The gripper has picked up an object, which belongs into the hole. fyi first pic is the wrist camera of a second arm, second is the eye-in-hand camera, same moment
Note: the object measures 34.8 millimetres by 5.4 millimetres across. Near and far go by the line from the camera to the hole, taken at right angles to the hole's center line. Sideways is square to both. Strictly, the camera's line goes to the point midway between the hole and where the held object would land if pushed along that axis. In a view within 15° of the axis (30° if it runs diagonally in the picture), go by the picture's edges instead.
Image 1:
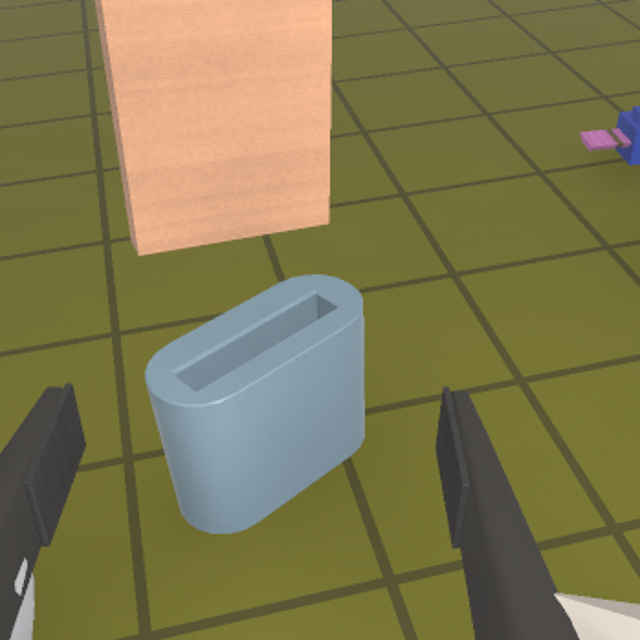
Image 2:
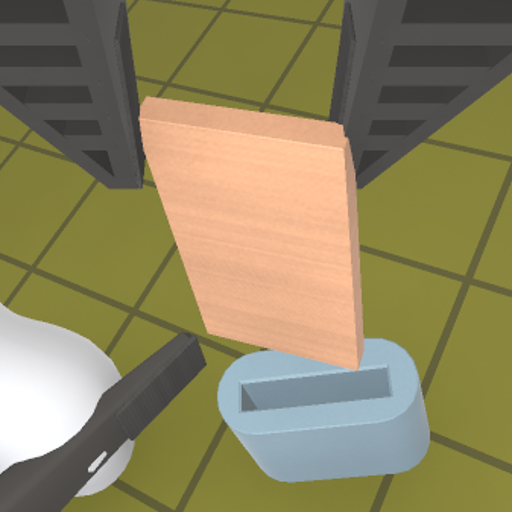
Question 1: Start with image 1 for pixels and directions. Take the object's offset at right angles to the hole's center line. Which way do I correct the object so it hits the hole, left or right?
right
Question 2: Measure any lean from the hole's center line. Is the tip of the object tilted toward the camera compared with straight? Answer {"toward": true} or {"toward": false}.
{"toward": true}
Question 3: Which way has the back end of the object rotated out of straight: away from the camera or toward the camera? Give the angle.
Away from the camera, 6°
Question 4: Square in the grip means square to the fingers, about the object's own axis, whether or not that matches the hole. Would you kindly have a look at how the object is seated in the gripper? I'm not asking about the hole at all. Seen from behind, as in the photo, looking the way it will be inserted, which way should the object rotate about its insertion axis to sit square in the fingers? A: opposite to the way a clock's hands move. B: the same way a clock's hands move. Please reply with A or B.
A
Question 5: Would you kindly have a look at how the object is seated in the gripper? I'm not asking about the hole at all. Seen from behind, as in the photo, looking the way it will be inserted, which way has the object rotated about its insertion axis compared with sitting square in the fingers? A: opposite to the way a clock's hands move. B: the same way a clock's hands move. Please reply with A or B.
B
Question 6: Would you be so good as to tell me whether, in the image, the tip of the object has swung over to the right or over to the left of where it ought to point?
It has swung 4° over to the left.
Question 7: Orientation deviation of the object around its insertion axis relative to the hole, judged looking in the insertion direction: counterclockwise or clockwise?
clockwise
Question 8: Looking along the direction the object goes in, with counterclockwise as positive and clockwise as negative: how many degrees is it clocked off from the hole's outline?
-19°
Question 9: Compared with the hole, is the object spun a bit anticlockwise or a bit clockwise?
clockwise
